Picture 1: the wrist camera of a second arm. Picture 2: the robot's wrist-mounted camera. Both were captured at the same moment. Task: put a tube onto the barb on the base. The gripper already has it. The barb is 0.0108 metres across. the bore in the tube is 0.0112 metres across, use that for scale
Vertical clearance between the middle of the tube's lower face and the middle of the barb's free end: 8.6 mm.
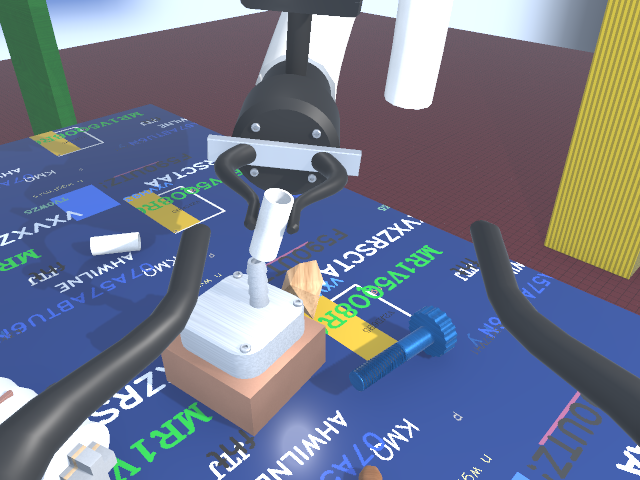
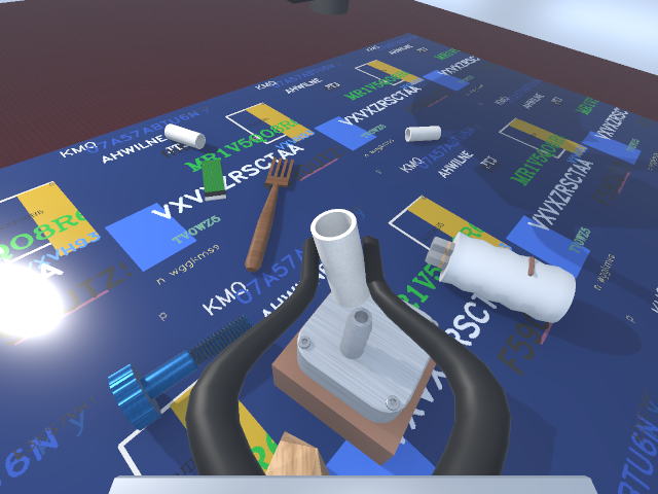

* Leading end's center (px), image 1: [262, 252]
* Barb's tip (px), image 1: [256, 260]
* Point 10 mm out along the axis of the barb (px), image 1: [254, 244]
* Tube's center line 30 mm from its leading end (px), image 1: [277, 204]
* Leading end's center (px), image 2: [351, 292]
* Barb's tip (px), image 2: [361, 316]
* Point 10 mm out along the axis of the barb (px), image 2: [365, 302]
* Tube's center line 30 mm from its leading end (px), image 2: [335, 234]
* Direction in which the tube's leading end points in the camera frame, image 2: [0.21, 0.69, 0.69]
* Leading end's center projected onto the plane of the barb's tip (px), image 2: [348, 304]
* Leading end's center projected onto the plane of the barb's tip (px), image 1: [263, 266]

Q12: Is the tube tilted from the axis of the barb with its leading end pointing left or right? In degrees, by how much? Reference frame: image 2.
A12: Right, 17°

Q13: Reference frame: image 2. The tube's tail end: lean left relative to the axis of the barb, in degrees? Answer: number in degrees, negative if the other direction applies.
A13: 17

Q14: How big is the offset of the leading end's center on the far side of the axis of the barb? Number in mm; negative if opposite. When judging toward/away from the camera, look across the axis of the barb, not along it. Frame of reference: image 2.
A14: 4

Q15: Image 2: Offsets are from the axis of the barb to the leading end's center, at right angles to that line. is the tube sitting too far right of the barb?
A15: no
